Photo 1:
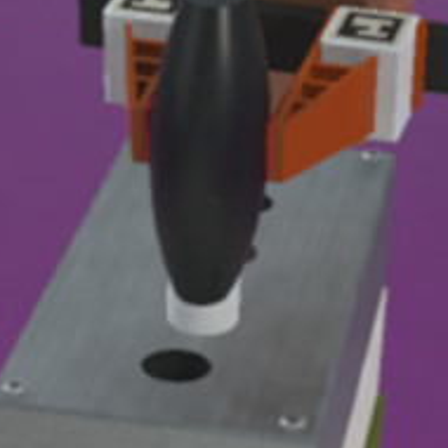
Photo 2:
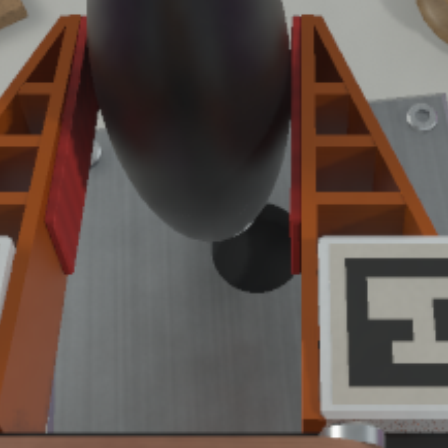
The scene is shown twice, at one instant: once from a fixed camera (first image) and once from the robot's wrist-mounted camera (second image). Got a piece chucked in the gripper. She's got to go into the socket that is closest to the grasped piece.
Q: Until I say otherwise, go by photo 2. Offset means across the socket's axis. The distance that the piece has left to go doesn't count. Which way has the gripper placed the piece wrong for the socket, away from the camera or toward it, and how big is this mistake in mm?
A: Away from the camera, 3.9 mm.
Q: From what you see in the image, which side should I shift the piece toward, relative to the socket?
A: The right
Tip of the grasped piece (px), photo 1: (202,319)
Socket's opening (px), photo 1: (176,365)
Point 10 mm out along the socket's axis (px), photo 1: (178,324)
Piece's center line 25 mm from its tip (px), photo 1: (207,209)
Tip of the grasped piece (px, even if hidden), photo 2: (215,195)
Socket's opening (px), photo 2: (258,246)
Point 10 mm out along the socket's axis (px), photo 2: (255,222)
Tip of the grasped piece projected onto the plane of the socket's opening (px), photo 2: (221,229)
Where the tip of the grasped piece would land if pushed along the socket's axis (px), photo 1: (199,376)
